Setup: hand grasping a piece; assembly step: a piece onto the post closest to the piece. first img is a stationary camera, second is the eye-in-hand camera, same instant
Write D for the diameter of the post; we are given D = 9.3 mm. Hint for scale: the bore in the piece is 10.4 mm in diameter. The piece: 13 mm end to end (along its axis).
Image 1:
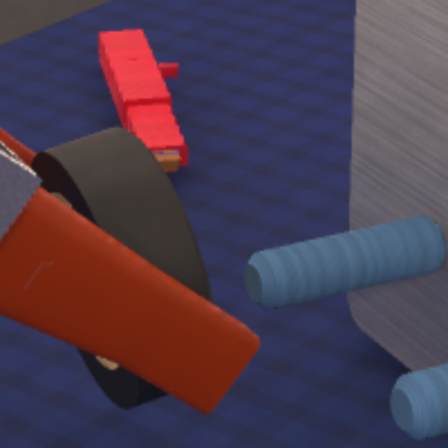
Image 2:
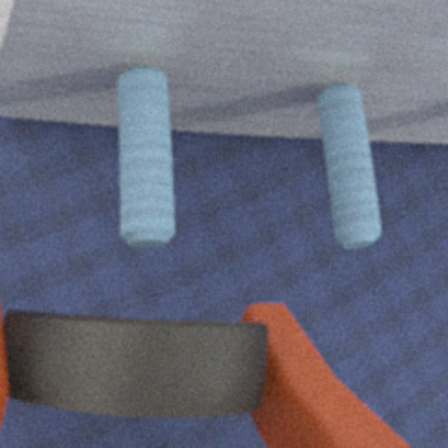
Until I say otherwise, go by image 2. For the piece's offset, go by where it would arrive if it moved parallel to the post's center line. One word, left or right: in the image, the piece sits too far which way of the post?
left

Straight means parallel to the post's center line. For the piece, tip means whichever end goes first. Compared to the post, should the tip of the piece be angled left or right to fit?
Left.

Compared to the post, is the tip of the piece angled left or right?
Right.

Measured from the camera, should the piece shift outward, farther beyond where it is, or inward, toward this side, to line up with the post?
Outward

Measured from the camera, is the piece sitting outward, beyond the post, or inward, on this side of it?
Inward

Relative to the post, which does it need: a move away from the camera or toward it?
away

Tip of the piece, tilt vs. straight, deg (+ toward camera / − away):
7.5°

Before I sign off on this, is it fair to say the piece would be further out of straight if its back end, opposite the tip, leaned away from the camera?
Yes
